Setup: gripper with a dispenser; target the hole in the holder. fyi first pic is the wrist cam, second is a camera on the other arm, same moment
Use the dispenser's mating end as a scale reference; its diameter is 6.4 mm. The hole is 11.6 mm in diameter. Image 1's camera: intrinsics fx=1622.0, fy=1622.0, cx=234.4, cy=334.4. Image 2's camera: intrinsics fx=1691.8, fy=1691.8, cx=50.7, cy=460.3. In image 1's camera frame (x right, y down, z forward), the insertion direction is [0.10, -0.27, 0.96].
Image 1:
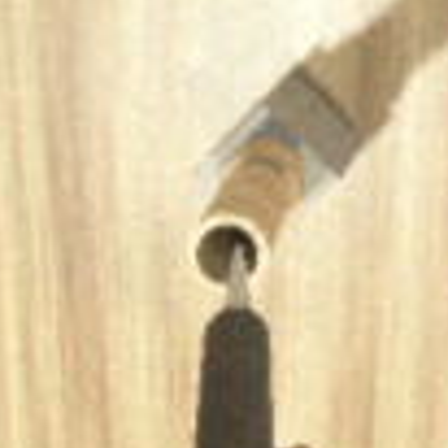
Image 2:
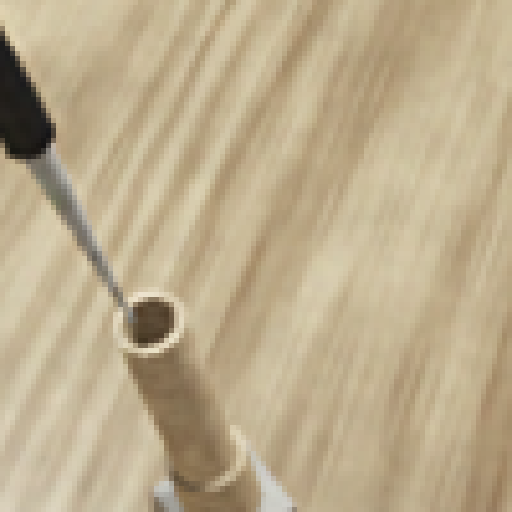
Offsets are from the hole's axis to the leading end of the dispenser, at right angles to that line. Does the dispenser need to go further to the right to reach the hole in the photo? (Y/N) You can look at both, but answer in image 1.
N
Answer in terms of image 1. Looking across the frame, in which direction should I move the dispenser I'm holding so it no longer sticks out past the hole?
To the left.
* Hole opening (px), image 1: [227, 255]
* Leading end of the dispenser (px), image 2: [131, 321]
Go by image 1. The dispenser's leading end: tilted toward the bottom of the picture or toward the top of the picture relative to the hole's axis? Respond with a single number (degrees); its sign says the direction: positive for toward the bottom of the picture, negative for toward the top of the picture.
-1
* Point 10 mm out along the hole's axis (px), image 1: [221, 267]
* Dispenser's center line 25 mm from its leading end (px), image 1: [238, 284]
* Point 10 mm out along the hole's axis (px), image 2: [137, 294]
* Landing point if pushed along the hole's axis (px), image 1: [240, 245]
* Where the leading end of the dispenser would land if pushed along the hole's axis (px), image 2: [135, 329]
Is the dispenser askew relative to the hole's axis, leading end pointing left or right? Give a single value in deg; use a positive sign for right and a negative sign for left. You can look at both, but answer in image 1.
-5
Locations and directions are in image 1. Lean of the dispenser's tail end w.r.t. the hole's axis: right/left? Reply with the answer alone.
Right
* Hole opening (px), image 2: [149, 322]
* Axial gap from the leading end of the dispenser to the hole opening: 2.8 mm
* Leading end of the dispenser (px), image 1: [238, 248]
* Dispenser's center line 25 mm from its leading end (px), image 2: [89, 244]
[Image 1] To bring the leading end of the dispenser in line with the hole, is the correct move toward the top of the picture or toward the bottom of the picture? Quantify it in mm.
1.9 mm down
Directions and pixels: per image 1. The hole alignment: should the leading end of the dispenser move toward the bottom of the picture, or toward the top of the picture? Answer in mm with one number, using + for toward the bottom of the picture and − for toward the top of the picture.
1.9
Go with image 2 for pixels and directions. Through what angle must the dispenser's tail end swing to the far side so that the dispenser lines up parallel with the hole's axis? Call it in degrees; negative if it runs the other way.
-4
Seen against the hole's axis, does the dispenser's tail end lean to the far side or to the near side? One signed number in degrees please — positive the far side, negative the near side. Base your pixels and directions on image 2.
4
